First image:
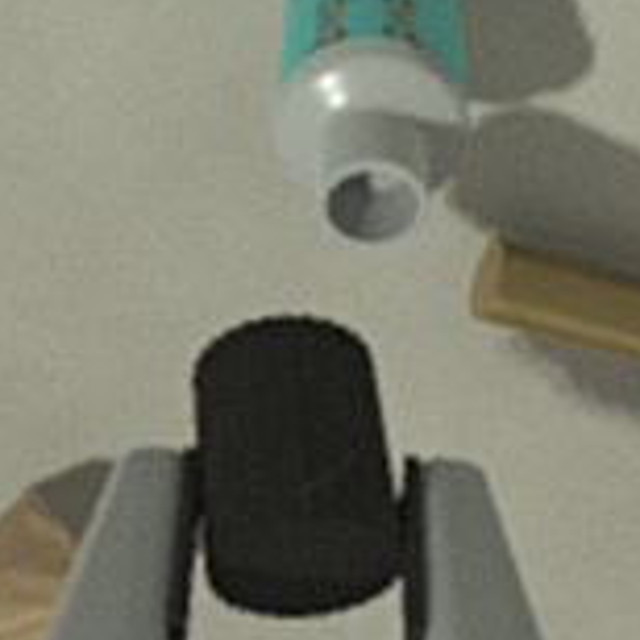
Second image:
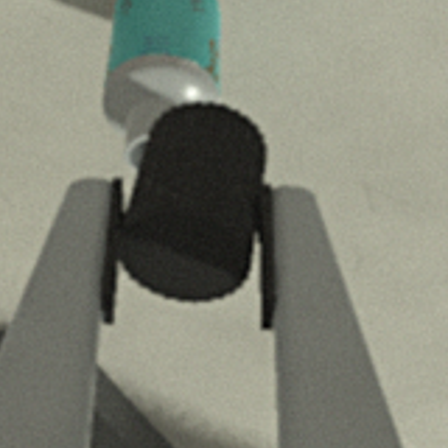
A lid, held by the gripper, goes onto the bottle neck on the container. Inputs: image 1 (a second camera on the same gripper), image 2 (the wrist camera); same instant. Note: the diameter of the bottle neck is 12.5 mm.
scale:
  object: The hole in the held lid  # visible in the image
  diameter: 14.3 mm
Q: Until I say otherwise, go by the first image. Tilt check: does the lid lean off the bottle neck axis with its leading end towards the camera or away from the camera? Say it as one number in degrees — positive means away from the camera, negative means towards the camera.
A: -6
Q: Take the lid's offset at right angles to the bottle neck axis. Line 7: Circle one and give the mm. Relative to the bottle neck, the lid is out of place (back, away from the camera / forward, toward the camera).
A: Back, away from the camera, 15.0 mm
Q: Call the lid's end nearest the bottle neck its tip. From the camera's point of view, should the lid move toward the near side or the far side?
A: Toward the near side.
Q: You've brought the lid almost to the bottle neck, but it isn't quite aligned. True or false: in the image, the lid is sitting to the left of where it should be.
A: True
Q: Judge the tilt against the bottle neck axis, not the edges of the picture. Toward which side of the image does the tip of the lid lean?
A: Left
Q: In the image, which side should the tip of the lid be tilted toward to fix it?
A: Right
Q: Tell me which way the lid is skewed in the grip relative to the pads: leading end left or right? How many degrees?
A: left, 7°
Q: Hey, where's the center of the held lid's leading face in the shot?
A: [283, 372]
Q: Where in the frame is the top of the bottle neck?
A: [372, 207]
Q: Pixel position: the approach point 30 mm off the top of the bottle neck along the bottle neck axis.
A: [375, 411]
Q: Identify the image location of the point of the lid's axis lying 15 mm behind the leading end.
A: [296, 485]
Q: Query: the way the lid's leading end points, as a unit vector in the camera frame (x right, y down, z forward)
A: [-0.13, -0.60, 0.79]
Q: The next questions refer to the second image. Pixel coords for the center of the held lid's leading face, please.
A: [207, 147]
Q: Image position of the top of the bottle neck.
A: [156, 158]
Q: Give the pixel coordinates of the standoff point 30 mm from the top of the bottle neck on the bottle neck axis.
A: [147, 291]
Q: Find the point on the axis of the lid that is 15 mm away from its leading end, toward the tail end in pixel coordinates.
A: [193, 210]
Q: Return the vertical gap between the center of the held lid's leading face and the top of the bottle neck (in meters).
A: 0.0108 m
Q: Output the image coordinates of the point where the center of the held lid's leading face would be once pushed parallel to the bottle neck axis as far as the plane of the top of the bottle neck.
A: [208, 102]
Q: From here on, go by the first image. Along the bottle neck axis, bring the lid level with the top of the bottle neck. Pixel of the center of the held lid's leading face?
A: [286, 305]
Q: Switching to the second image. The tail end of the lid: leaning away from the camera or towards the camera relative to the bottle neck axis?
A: towards
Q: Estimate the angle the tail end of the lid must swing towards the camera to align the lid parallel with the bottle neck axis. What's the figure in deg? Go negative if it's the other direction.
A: -6
